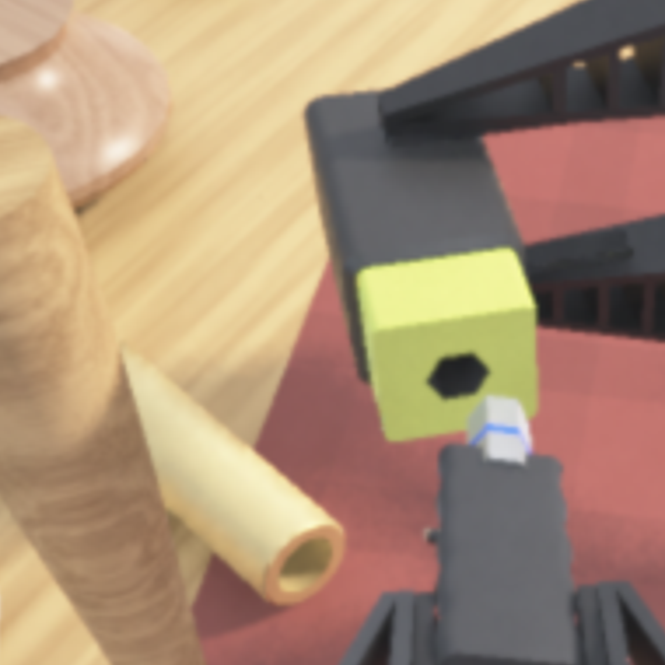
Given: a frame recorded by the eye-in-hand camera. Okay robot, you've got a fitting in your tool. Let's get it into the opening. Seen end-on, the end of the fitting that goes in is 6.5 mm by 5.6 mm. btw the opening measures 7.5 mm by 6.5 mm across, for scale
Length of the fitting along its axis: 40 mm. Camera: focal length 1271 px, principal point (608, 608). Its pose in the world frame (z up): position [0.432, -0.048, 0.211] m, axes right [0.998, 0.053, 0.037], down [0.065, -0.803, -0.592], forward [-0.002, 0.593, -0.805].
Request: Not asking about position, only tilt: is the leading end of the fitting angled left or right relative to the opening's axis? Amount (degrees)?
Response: 8 degrees right
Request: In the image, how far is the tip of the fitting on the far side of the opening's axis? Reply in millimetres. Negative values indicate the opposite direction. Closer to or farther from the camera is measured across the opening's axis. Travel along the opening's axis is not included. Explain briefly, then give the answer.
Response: Leading end at (497, 419), opening at (458, 376)
Gap along the axis ≈ 11.1 mm
Pushed straight in, it lands at (475, 350)
Its miss has a component of 20.2 px closer to the camera
Scale that way ≈ 6.76 px/mm
Offset = 20.2 / 6.76 = 3.0 mm
Answer: -3.0
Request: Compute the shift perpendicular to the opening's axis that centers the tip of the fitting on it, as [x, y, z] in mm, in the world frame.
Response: [-2.0, -0.7, -3.4]
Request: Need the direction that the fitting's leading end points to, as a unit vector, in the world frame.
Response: [-0.14, 0.96, -0.24]
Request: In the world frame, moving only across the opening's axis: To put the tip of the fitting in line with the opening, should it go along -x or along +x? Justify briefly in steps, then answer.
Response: Move right ≈ -2.7 mm, along [0.93, 0.32, 0.17]
Move farther from the camera ≈ 3.0 mm, along [0.17, 0.05, -0.98]
x: -2.7 × 0.93 + 3.0 × 0.17 = -2.0 mm
Answer: -x
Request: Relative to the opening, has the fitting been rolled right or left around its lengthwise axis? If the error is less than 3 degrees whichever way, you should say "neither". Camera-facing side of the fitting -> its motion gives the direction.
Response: Right
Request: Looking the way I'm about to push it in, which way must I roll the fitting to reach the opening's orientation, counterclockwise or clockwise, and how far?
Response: Counterclockwise, 13°.
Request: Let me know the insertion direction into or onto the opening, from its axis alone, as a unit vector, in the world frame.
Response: [-0.32, 0.95, -0.01]
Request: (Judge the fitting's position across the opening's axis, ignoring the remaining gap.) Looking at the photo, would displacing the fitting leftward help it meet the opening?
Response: Yes
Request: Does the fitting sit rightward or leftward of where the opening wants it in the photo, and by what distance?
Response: Rightward, 2.7 mm
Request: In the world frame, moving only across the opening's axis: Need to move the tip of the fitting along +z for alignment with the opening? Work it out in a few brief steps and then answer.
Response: Move right ≈ -2.7 mm, along [0.93, 0.32, 0.17]
Move farther from the camera ≈ 3.0 mm, along [0.17, 0.05, -0.98]
z: -2.7 × 0.17 + 3.0 × -0.98 = -3.4 mm
Answer: No
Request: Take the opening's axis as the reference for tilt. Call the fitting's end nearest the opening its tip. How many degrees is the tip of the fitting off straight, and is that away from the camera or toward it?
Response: 15°, away from the camera
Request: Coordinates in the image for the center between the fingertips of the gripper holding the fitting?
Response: (507, 606)
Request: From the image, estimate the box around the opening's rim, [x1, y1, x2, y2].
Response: [427, 352, 489, 399]
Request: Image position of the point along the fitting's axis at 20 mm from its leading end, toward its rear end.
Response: (503, 531)
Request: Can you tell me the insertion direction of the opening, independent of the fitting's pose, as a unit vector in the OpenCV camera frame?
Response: [-0.27, -0.77, 0.57]
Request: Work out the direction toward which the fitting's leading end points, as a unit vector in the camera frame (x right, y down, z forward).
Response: [-0.09, -0.64, 0.77]
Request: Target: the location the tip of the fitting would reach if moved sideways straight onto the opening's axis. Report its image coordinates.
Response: (479, 445)
